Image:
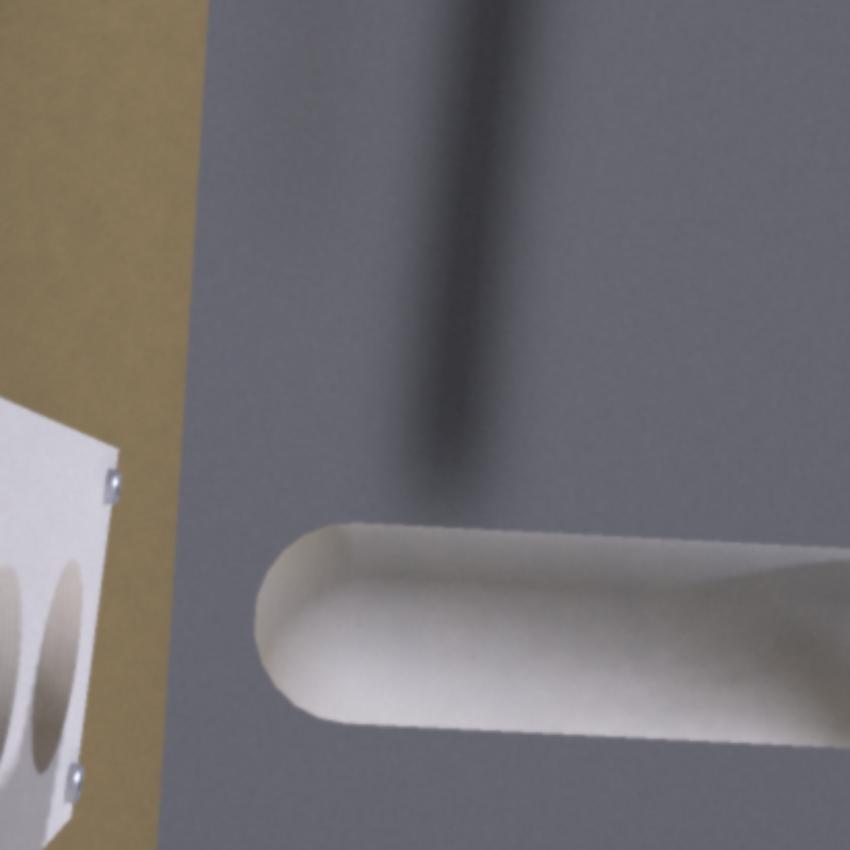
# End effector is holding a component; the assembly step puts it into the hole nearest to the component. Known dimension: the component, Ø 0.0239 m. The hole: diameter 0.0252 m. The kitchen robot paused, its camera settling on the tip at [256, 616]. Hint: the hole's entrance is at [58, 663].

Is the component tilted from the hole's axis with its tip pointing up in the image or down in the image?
Down

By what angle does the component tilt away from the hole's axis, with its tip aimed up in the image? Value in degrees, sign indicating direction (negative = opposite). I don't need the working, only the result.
-2.5

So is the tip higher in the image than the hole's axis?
Yes

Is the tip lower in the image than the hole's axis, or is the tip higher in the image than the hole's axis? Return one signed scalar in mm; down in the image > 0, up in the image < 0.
-7.7

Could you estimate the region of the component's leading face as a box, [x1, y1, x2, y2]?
[254, 596, 257, 636]

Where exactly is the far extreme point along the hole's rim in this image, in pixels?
[76, 662]

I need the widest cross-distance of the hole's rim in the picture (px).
218 px

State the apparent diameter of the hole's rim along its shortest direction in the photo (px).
38 px

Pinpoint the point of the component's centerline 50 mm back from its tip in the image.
[659, 636]

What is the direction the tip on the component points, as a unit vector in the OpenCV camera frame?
[-1.00, -0.05, -0.02]

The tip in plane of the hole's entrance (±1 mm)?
No

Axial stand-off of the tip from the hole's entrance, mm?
23.1 mm

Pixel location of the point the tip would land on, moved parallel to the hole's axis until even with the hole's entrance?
[69, 598]

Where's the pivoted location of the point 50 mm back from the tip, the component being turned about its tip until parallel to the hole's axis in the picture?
[658, 654]
